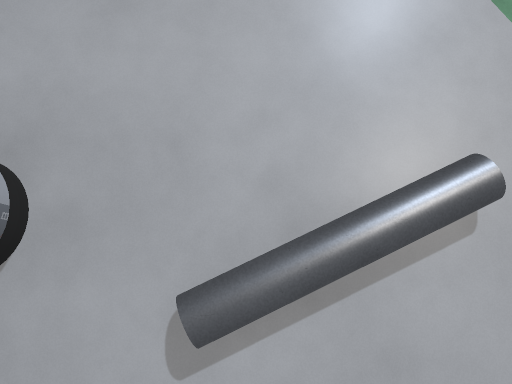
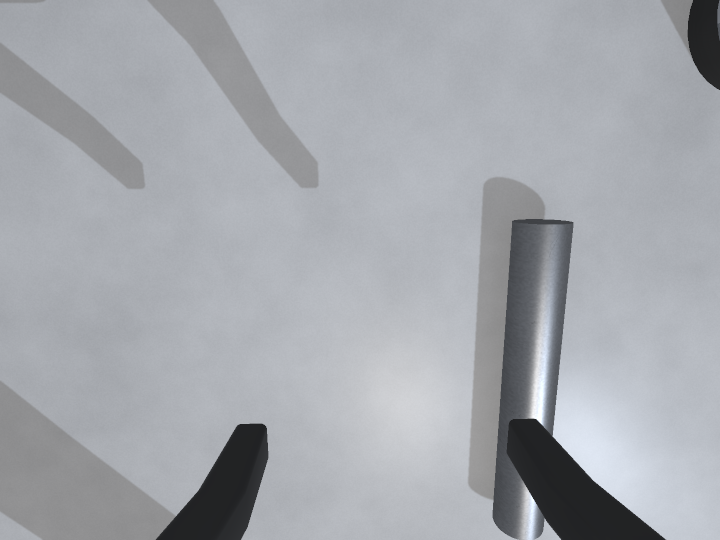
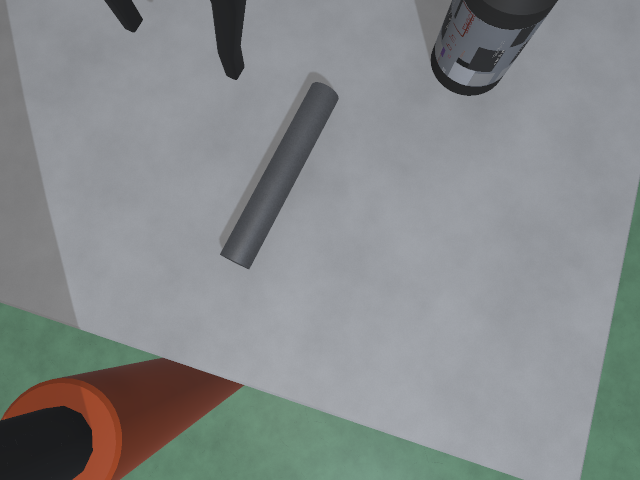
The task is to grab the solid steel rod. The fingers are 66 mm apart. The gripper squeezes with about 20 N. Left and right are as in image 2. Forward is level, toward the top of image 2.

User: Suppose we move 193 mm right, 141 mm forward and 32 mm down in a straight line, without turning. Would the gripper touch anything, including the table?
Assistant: Yes
